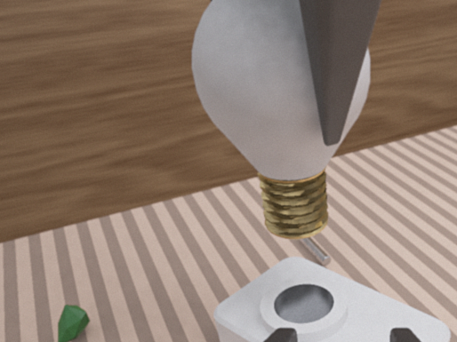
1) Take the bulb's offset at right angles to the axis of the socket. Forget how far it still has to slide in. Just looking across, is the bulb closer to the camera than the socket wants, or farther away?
closer
